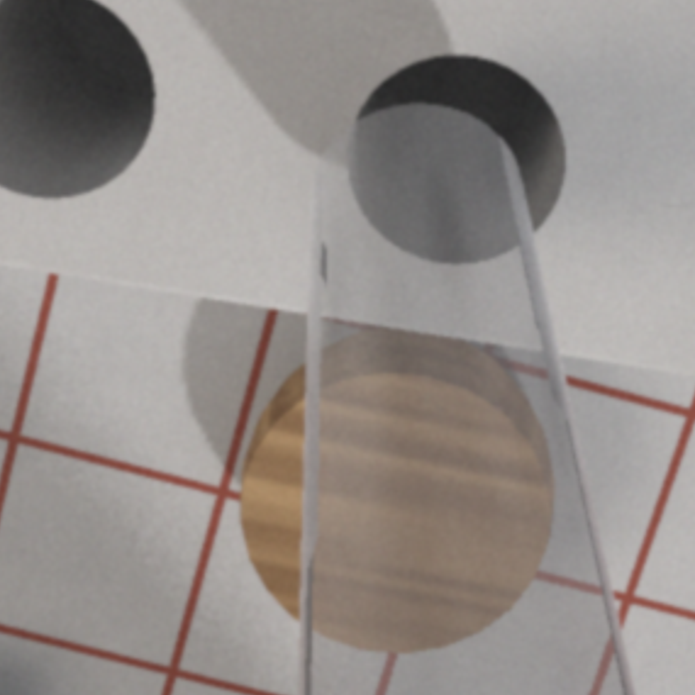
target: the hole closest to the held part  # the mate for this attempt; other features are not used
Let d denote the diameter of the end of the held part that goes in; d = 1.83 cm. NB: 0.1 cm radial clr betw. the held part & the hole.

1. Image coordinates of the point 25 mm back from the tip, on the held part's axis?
x=433, y=364
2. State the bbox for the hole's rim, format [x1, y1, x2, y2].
[347, 54, 565, 264]
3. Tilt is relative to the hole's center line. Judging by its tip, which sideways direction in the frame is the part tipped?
Left
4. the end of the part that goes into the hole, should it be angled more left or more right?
right
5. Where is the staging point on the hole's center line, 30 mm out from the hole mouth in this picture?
x=450, y=280
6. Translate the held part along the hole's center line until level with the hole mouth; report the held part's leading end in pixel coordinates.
x=420, y=160
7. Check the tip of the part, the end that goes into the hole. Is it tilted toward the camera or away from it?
Toward the camera
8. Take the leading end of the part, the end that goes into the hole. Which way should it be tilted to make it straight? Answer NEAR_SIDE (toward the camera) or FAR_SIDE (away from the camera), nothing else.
FAR_SIDE
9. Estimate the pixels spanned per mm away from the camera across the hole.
10.3
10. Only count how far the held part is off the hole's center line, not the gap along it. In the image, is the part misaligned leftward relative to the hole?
Yes
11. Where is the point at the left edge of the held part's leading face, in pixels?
x=321, y=189
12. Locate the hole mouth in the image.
x=456, y=161
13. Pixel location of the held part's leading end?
x=416, y=193
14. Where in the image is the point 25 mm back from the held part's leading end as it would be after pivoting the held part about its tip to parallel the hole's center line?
x=402, y=303
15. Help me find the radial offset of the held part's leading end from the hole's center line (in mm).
3.3
